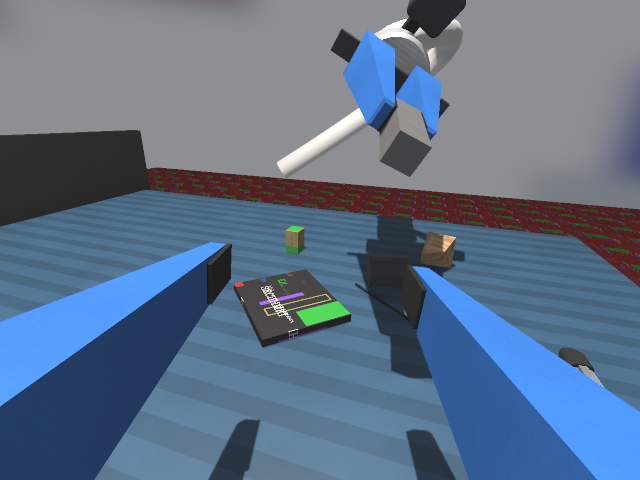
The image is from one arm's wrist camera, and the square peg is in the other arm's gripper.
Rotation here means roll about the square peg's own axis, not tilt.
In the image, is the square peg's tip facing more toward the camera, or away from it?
Toward
